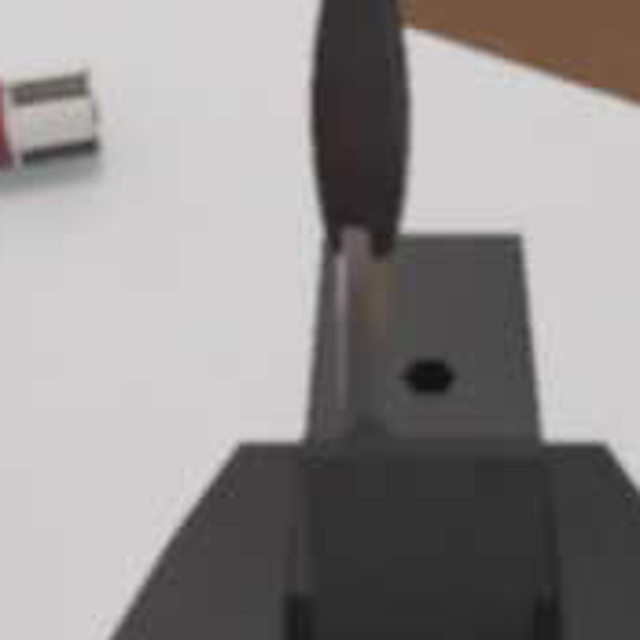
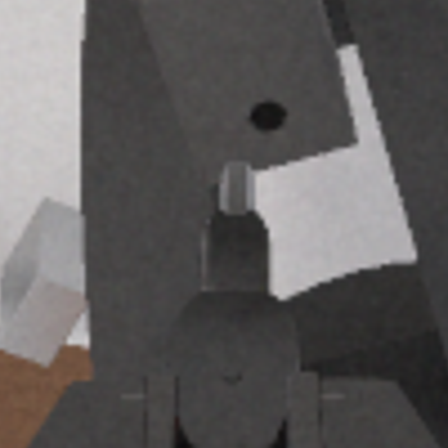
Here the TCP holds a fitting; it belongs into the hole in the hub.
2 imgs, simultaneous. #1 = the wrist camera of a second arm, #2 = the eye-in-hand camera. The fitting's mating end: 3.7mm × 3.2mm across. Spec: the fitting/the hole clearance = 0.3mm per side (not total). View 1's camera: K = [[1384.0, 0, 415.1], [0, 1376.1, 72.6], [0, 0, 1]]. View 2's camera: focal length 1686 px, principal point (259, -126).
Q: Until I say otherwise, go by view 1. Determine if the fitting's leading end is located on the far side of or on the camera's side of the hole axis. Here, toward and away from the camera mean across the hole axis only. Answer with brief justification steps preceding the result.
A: View 1: tip at (364, 403), hole at (429, 376)
View 2: tip at (237, 174), hole at (268, 117)
Let g be the gap along the axis, d the offset away from view 1's camera, and s the offset to the right in view 1
s ≈ -4.9 mm
In view 1 it looks -2.0 mm out along the axis: 0.7 g + 0.72 d + 0.02 s = -2.0
In view 2 it looks 5.6 mm out along the axis: 0.55 g - 0.83 d - 0.14 s = 5.6
Solving: g = 2.0 mm, d = -4.6 mm
So: Camera's side
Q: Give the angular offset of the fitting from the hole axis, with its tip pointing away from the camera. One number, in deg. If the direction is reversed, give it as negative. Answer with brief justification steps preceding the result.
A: Tip at (364, 403)
20 mm back along its center line: (361, 155)
If it were straight, that would be at (358, 191)
The difference has a component of 42.3 px away from the camera
At about 8.97 px/mm, that's 42.3 / 8.97 = 4.7 mm
Its tail end leans asin(4.7 / 20) = 14° that way, so its tip points towards the camera
So: -14
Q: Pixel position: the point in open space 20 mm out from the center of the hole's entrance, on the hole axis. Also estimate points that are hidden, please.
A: (431, 172)
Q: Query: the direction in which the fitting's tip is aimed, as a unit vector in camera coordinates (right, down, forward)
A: [0.00, 0.94, 0.34]
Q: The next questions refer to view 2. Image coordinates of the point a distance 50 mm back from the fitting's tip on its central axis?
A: (232, 410)
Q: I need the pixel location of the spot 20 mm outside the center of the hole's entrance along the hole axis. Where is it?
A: (283, 229)
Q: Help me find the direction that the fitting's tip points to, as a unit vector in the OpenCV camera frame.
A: [0.00, -0.20, 0.98]
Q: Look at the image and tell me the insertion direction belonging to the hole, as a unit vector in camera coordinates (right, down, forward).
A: [-0.07, -0.42, 0.91]
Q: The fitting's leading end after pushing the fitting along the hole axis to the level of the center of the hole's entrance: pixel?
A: (236, 163)
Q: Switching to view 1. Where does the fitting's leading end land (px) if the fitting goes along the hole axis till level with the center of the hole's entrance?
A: (365, 422)
